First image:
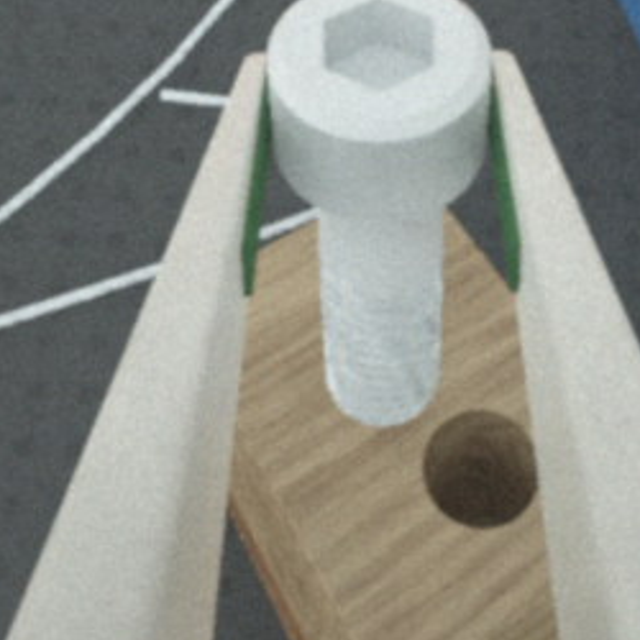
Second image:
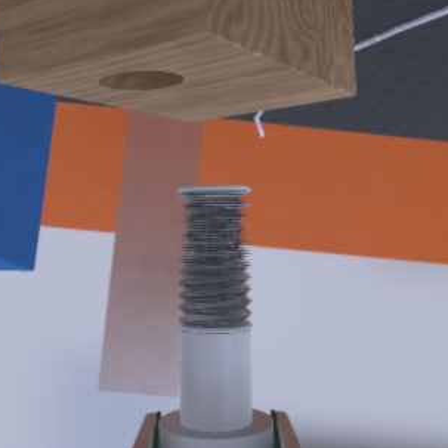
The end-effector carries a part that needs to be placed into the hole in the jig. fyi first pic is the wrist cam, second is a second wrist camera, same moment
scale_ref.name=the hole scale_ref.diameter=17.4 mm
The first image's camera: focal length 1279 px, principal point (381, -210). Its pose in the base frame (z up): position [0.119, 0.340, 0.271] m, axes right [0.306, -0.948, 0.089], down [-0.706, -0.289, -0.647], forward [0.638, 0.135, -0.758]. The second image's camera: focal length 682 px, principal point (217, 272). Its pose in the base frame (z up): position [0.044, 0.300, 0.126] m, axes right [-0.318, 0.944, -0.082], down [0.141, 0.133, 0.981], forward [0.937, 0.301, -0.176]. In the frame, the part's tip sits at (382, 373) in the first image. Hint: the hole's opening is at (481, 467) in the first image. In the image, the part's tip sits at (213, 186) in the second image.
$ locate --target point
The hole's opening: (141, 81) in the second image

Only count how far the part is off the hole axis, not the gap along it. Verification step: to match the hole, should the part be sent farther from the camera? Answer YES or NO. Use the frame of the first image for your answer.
NO

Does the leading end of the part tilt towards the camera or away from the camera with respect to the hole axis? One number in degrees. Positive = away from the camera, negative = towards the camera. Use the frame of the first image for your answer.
-1

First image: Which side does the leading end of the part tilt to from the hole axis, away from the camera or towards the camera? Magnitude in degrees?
Towards, 1 deg

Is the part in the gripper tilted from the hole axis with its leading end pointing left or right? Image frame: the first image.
Left

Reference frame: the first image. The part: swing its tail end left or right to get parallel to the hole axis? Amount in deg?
Left, 3 deg

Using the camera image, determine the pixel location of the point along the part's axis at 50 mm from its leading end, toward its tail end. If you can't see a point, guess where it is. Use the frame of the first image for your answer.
(379, 134)

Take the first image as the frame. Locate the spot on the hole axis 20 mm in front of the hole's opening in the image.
(479, 395)

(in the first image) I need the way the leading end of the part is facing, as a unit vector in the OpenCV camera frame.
[0.01, 0.82, 0.57]

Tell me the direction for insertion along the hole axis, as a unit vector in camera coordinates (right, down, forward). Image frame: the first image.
[0.05, 0.80, 0.59]

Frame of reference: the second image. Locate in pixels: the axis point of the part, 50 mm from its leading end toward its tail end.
(216, 420)

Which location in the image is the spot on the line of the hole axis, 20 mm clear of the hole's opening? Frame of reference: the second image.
(148, 179)

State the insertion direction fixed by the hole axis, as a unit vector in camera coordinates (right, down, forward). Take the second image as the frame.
[-0.06, -1.00, -0.06]

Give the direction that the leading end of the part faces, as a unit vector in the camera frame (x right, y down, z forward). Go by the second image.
[-0.01, -1.00, -0.08]

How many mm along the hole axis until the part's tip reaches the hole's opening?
21.9 mm

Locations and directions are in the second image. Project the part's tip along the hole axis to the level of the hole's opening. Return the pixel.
(207, 80)

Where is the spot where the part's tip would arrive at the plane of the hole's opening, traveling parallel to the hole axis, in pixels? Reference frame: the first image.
(390, 452)

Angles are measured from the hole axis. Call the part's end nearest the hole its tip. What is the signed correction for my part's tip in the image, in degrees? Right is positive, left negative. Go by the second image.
-3°

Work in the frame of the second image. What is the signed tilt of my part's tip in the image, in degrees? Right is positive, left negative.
3°
